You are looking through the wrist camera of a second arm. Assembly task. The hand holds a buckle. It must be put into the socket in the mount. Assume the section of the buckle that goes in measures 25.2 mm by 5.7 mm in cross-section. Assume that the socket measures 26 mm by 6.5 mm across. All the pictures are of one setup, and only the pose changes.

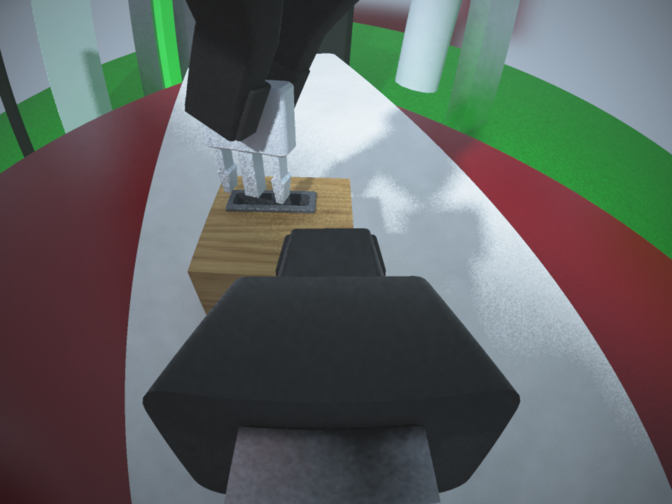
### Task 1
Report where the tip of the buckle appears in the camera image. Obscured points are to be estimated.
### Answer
[256, 192]

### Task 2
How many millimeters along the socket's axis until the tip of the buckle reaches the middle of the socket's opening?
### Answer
2.7 mm

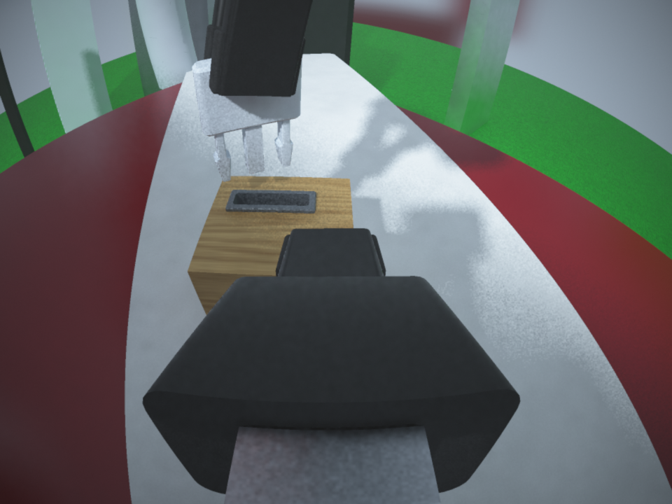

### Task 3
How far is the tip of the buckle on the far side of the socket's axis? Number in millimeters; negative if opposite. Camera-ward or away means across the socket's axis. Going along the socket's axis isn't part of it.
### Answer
3.3

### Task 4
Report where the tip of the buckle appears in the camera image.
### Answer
[255, 168]

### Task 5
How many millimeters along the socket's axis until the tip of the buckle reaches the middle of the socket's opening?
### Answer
10.7 mm

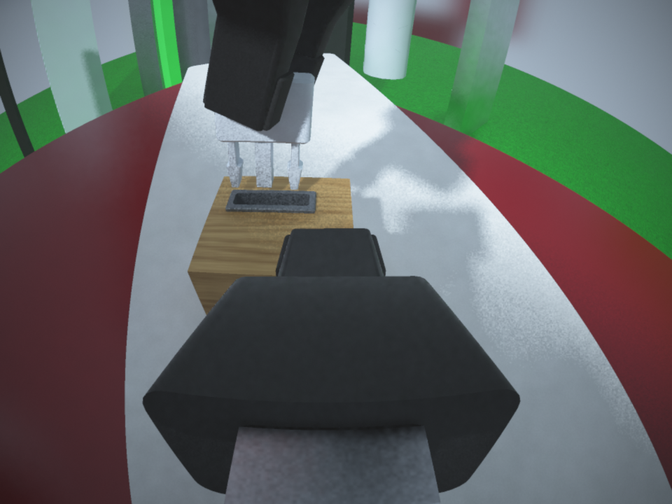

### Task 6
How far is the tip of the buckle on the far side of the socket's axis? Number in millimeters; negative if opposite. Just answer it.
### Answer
4.3

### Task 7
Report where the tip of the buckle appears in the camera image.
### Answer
[265, 183]

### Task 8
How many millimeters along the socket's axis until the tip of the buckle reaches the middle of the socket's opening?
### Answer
3.6 mm

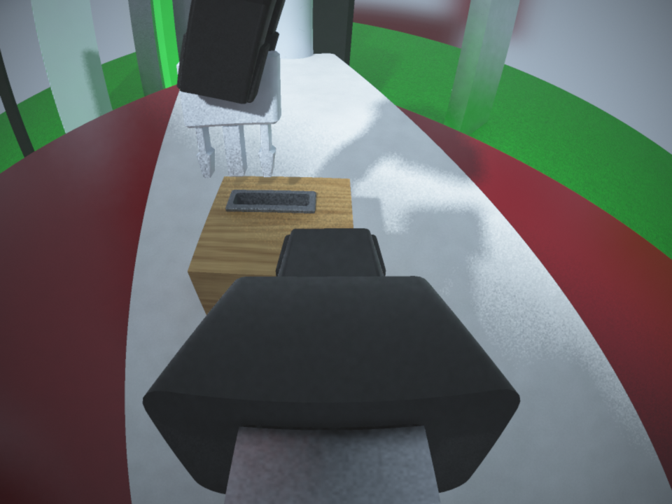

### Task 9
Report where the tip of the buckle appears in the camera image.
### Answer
[238, 173]

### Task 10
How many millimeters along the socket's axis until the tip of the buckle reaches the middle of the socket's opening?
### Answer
10.5 mm

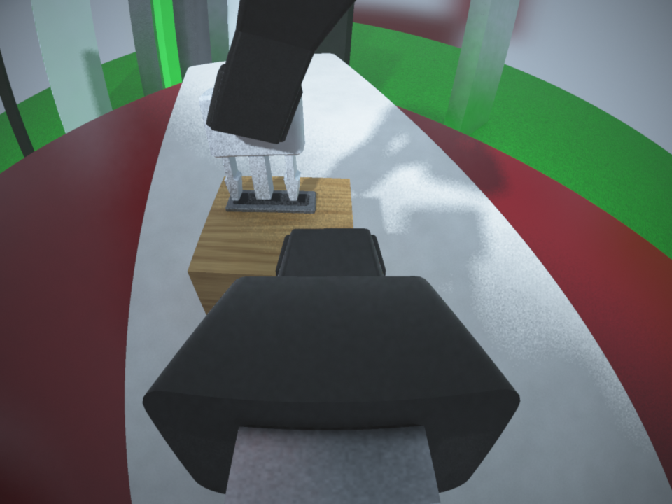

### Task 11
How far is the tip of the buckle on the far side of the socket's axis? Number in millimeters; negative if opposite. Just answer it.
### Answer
1.3

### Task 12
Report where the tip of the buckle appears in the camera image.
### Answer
[265, 195]

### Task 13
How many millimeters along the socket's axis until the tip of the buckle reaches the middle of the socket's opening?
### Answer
0.9 mm

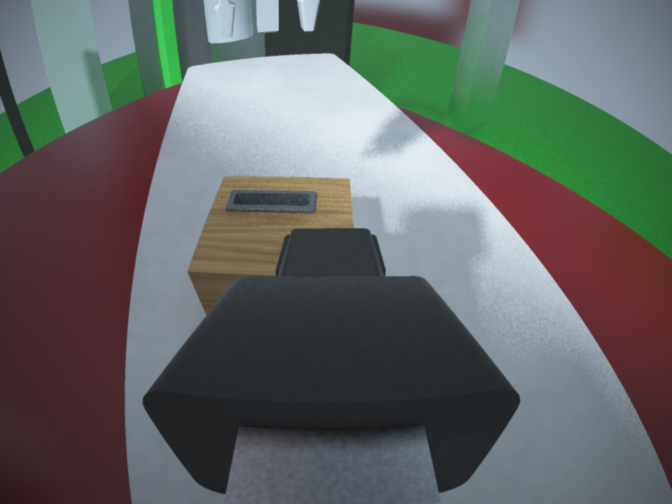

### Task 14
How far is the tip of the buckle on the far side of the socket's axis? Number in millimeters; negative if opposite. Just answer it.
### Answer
-1.5

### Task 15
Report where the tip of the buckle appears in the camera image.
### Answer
[267, 30]

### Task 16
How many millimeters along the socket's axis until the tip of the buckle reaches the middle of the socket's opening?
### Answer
55.7 mm

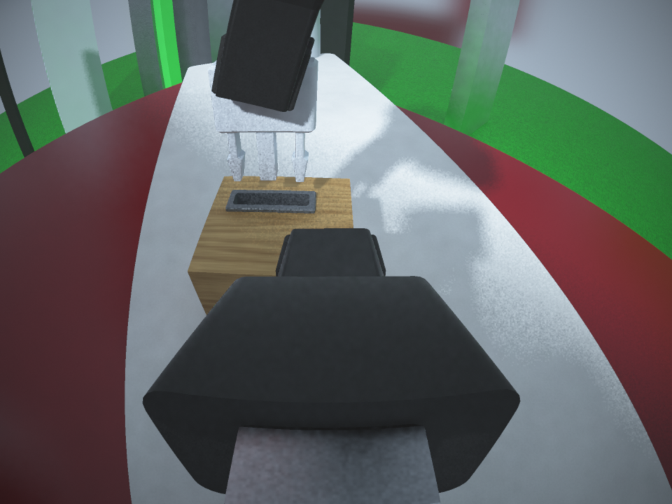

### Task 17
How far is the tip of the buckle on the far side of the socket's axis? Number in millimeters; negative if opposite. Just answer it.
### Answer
0.0

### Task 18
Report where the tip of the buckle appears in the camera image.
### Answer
[269, 176]

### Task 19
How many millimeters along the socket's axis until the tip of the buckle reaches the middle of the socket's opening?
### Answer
9.2 mm
